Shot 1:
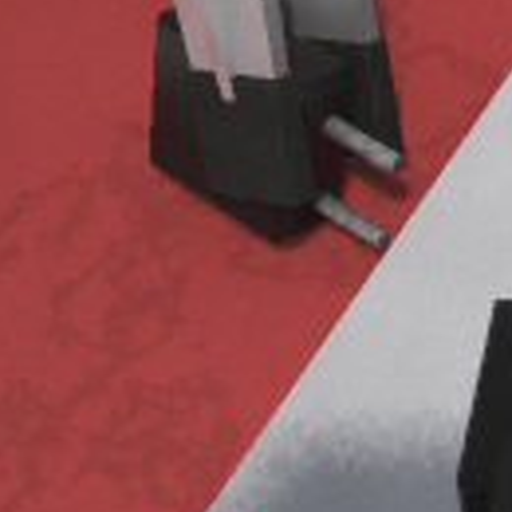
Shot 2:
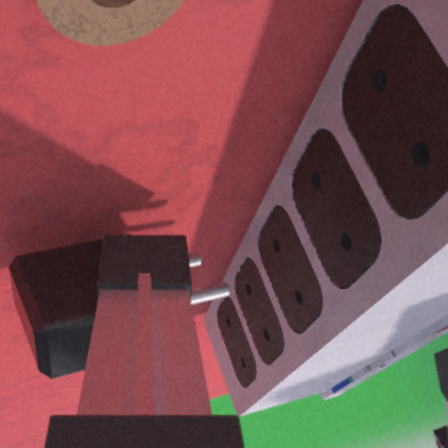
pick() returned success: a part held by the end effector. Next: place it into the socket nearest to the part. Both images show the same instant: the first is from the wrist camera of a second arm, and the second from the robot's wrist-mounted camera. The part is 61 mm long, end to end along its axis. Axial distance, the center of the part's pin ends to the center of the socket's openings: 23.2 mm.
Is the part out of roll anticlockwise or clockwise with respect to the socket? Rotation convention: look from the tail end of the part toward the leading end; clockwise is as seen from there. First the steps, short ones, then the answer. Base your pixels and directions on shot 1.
Across its leading end, its midline runs from (383, 248) to (399, 158)
Matched to the socket, that would run from (404, 230) to (377, 175)
So it's rolled about 32° anticlockwise
So: Anticlockwise
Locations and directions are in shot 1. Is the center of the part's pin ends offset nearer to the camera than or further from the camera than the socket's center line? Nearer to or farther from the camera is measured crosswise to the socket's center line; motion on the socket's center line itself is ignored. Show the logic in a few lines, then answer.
Shot 1: leading end at (391, 204), socket at (485, 225)
Shot 2: leading end at (212, 273), socket at (287, 270)
Let g be the gap along the axis, d the offset away from shot 1's camera, and s the offset downward in shot 1
s ≈ 3.5 mm
In shot 1 it looks 19.3 mm out along the axis: 0.91 g - 0.4 d = 19.3
In shot 2 it looks -4.7 mm across the axis (down is positive): -1.0 d - 0.01 s = -4.7
Solving: g = 23.3 mm, d = 4.7 mm
So: Further
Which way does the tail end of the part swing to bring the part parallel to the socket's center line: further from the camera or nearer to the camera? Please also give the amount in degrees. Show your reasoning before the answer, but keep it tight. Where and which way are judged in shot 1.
Leading end at (391, 204)
50 mm back along its center line: (215, 96)
If it were straight, that would be at (200, 121)
The difference has a component of 1.2 px further from the camera
At about 2.96 px/mm, that's 1.2 / 2.96 = 0.4 mm
Its tail end leans asin(0.4 / 50) = 0° that way
So: 0 deg
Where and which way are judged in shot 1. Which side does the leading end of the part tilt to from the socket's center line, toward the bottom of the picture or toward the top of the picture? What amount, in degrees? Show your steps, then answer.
Leading end at (391, 204)
50 mm back along its center line: (215, 96)
If it were straight, that would be at (200, 121)
The difference has a component of 29.0 px toward the top of the picture
At about 4.65 px/mm, that's 29.0 / 4.65 = 6.2 mm
Its tail end leans asin(6.2 / 50) = 7° that way, so its leading end points toward the bottom of the picture
So: Down, 7 deg
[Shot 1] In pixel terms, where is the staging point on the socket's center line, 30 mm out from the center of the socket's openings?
(360, 172)
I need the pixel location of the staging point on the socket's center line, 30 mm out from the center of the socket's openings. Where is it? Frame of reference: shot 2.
(199, 292)
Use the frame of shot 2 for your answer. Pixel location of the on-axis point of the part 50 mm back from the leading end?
(59, 307)
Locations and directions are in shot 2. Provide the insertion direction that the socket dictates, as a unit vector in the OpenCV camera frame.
[0.96, -0.23, 0.19]
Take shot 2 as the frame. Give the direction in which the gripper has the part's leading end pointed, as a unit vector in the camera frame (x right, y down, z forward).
[0.93, -0.21, 0.31]
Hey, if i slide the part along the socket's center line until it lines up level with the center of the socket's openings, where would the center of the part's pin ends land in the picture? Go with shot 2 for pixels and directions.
(279, 257)
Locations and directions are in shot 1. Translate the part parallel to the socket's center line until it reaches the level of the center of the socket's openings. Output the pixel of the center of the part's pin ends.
(487, 245)
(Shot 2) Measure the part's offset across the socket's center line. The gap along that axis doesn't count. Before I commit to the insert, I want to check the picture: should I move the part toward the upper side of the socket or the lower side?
Move it toward the lower side in the picture.
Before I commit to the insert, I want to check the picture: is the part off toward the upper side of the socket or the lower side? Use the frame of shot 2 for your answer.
It's off toward the upper side in the picture.
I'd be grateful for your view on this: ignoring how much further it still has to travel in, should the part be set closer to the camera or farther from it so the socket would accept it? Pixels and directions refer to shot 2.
closer
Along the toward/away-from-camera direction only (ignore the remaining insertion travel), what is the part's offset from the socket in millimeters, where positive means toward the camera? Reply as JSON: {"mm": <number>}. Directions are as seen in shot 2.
{"mm": -3.5}
